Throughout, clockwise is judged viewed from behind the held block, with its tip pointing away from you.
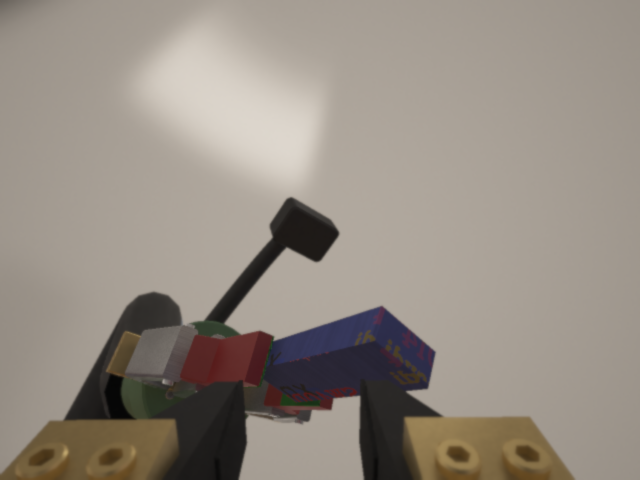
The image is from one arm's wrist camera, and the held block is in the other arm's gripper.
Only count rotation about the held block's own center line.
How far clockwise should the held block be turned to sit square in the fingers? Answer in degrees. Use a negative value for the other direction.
14
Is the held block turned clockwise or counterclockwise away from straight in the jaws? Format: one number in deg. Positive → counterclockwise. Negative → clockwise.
14
